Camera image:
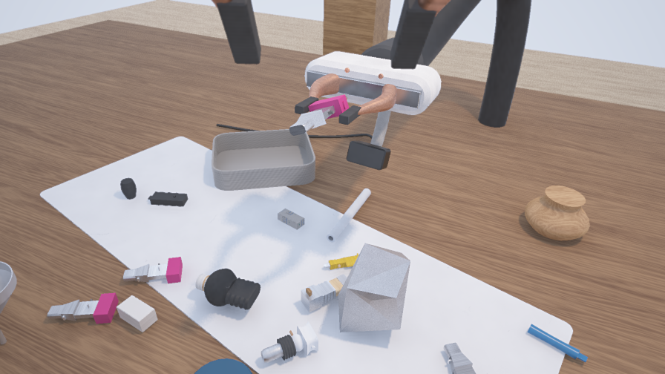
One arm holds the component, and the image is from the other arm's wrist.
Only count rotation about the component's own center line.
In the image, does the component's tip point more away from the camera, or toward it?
toward
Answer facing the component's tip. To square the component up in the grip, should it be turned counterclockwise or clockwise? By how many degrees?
23° clockwise
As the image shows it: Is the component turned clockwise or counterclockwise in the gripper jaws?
counterclockwise
